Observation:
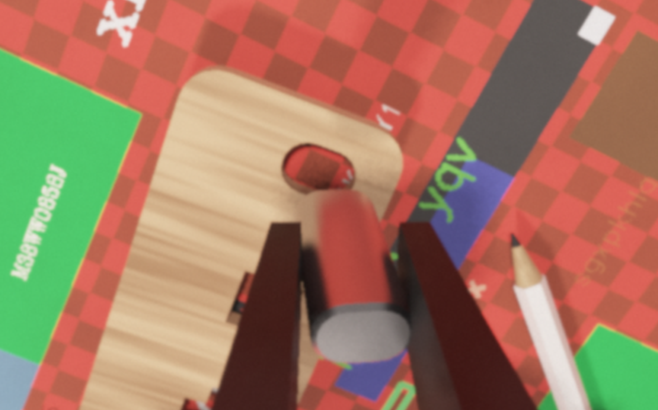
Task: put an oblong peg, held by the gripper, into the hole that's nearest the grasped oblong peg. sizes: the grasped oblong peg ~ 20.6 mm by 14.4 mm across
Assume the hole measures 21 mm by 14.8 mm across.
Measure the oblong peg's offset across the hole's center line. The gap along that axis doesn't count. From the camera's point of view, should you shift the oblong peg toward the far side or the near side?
The near side
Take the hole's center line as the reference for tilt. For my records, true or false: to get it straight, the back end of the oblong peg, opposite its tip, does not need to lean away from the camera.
True
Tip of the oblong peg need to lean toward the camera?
No
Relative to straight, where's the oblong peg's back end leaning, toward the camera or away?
It's leaning away from the camera.
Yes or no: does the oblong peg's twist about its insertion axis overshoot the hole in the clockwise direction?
No
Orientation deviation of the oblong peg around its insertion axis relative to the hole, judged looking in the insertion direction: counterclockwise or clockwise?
counterclockwise
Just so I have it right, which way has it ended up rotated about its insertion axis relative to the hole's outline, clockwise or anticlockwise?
Anticlockwise
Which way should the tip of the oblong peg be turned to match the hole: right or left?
Right
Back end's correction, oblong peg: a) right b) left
b
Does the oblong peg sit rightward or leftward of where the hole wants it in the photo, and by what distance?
Rightward, 4 mm
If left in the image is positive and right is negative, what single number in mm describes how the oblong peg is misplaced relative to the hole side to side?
-4 mm
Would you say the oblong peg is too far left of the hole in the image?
No
